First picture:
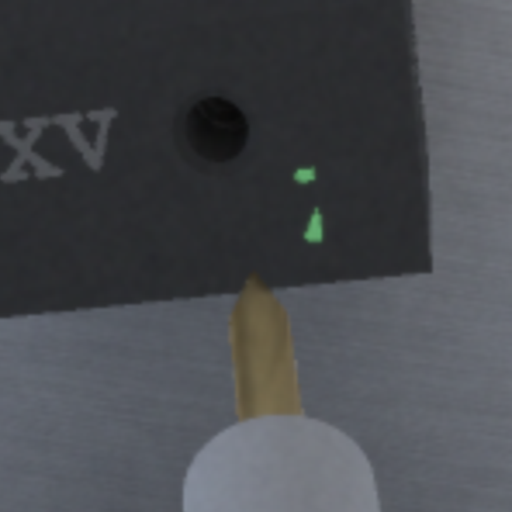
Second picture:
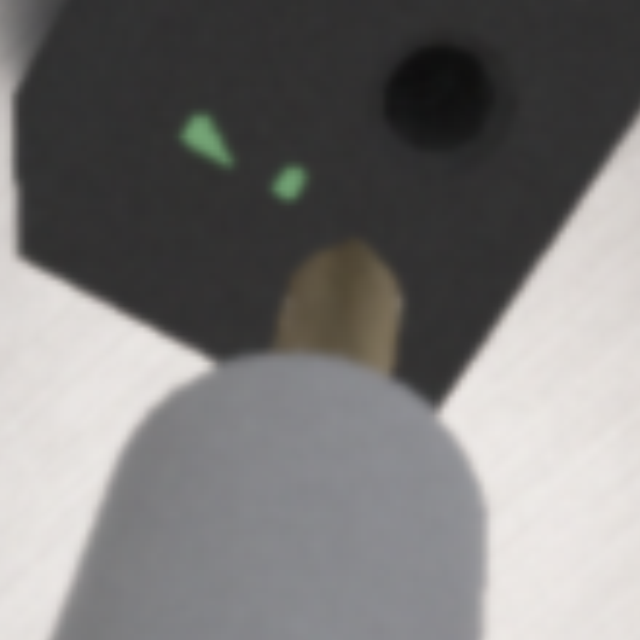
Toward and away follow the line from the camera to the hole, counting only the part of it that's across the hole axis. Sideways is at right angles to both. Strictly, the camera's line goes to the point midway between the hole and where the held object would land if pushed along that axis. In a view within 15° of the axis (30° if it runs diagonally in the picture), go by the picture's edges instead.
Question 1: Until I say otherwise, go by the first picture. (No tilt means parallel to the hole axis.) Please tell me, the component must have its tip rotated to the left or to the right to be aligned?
To the right.

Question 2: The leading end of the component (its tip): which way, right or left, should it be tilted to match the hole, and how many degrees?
Right, 9.4°

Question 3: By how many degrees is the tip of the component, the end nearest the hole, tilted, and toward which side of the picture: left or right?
9.4° to the left

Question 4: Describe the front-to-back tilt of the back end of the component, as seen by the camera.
Leaning away from the camera

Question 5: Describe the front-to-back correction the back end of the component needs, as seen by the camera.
Leaning toward the camera

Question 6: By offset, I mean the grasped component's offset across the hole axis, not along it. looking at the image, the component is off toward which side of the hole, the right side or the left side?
the right side

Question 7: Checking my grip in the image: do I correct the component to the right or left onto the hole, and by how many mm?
Left, 5.9 mm

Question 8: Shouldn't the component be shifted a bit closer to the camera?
Yes
